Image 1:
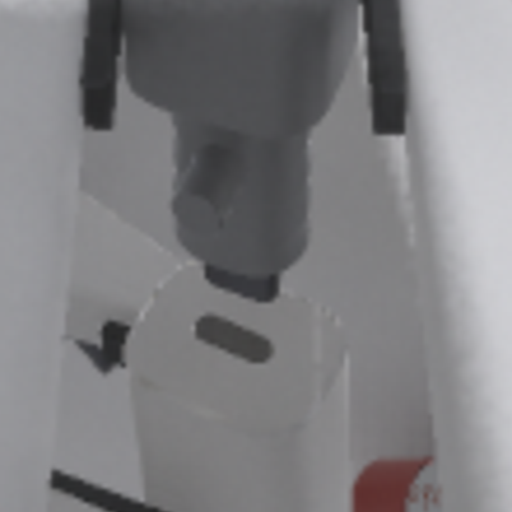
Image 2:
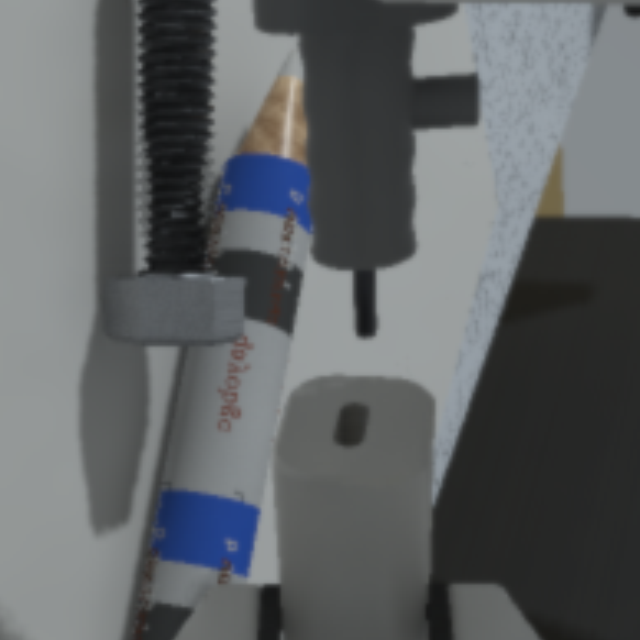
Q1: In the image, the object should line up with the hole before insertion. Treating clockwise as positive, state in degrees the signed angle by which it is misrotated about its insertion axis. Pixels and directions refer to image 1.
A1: -7°
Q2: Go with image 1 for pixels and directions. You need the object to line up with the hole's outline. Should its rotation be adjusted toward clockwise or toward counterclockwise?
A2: It should be adjusted toward clockwise.
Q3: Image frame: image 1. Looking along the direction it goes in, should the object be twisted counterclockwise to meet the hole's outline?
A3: No.
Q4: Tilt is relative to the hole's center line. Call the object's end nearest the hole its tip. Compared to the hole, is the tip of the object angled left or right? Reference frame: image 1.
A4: Left.
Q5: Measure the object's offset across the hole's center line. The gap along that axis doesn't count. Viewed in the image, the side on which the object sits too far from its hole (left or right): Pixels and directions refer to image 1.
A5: Right
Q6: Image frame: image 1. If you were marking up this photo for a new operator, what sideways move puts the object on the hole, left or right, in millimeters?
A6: Left, 1 mm
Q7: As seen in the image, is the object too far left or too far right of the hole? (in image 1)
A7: Too far right
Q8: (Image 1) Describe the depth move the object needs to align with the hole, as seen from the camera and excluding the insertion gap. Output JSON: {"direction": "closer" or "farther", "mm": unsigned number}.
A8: {"direction": "farther", "mm": 2}
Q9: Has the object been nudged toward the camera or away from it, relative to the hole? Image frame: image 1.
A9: Toward it
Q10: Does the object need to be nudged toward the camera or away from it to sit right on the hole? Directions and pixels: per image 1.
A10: Away from it
